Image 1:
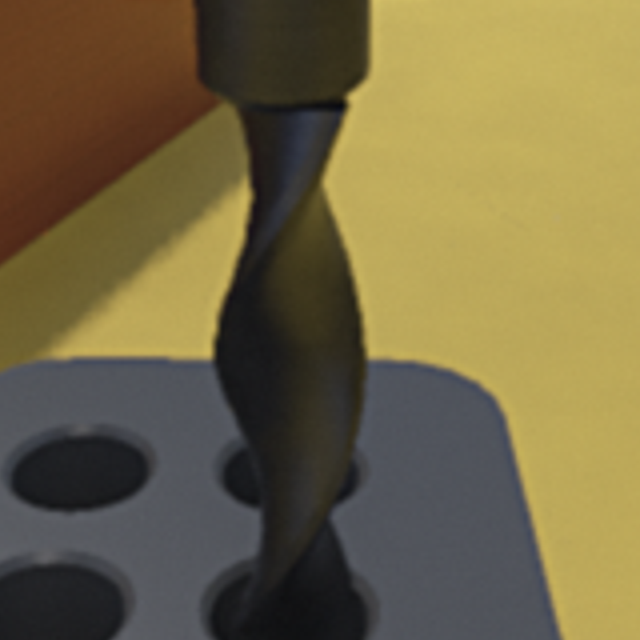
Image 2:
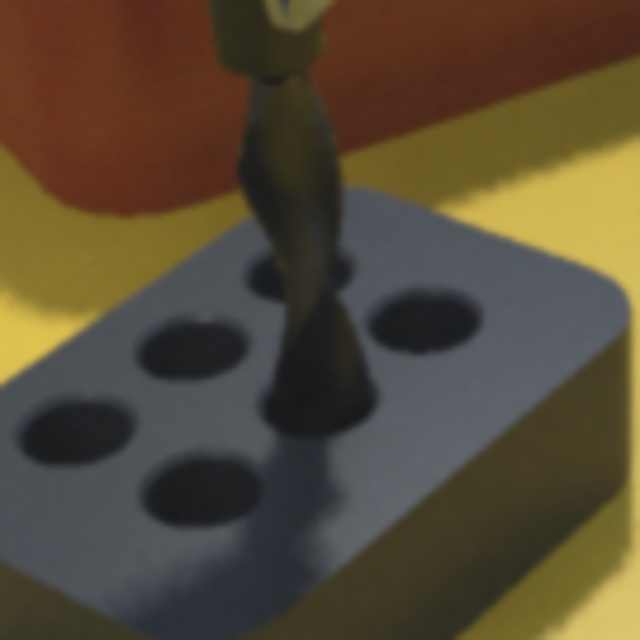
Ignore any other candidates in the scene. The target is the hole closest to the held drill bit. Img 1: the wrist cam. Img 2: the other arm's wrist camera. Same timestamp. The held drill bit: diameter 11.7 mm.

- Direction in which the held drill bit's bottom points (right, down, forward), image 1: [0.02, 0.88, 0.47]
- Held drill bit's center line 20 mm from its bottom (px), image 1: (290, 398)
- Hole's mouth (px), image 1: (289, 608)
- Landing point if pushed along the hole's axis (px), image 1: (294, 604)
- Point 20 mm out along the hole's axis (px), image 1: (290, 401)
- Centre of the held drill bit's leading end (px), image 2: (323, 396)

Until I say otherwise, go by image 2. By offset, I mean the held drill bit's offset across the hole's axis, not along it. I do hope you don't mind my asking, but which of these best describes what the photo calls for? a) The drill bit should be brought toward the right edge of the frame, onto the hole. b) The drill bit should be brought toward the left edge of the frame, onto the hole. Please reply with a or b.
b

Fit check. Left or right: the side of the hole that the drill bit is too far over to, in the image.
Right
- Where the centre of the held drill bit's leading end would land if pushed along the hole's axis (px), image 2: (323, 399)
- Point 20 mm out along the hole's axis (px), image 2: (303, 257)

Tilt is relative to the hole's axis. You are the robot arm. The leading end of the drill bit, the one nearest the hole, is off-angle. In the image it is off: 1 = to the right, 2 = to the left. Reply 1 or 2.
1
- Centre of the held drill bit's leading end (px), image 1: (294, 600)

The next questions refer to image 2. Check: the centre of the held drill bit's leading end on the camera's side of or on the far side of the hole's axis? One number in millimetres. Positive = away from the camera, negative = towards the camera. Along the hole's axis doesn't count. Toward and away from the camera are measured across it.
+0.2
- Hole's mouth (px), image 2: (317, 400)

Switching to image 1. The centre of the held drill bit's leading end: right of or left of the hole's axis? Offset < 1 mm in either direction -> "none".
none
